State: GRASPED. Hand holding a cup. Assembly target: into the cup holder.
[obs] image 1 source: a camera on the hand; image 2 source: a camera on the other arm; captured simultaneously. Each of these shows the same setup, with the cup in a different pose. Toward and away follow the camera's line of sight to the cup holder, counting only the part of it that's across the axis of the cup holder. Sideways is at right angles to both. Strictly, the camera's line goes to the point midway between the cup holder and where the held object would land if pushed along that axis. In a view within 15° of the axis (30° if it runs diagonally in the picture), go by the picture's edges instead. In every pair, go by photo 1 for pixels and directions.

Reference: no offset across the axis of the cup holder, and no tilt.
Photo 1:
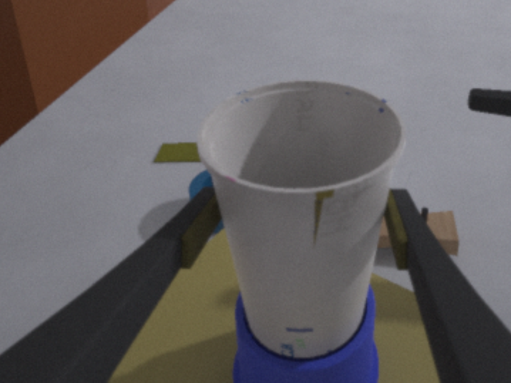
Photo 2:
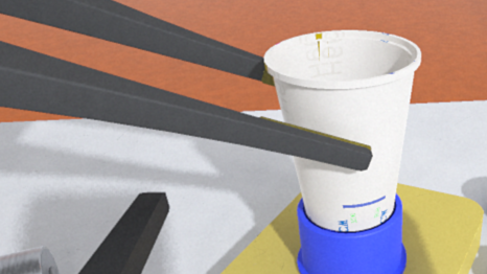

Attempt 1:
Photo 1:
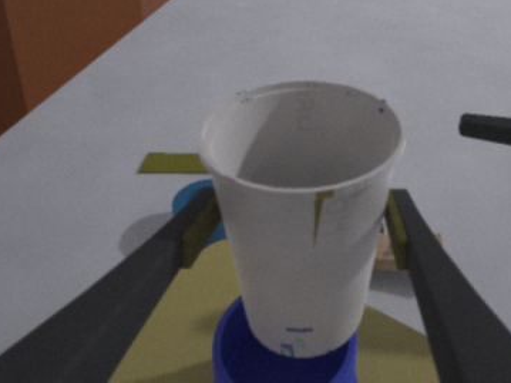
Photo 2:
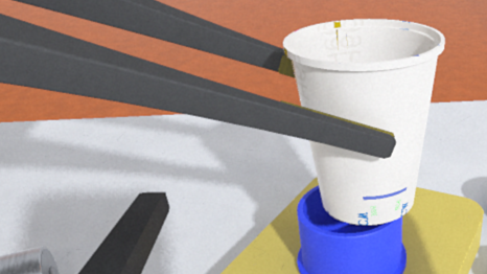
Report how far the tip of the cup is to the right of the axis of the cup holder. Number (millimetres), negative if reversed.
5.2

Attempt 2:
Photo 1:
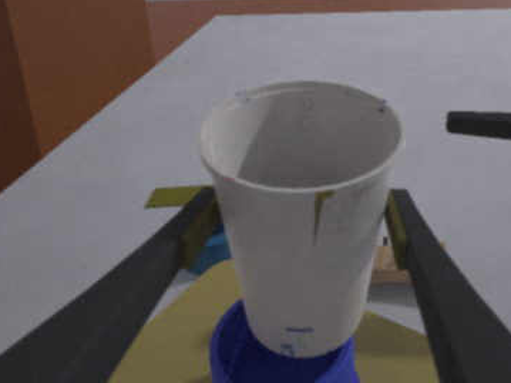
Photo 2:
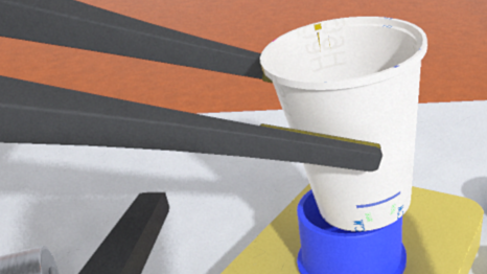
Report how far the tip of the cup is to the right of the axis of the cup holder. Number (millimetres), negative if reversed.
7.0
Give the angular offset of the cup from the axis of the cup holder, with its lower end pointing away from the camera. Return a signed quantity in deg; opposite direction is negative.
6

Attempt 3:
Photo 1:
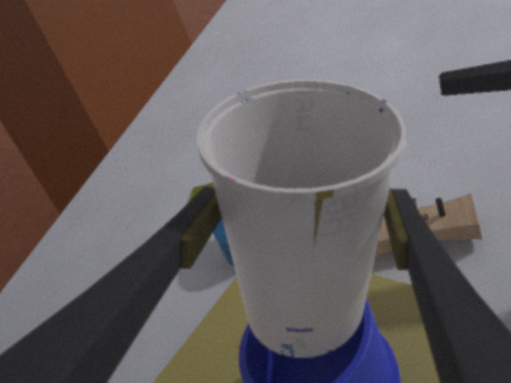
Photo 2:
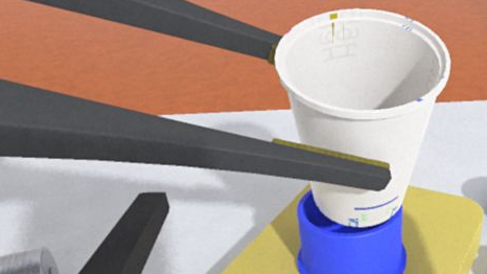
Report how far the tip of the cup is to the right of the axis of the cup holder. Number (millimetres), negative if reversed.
3.5
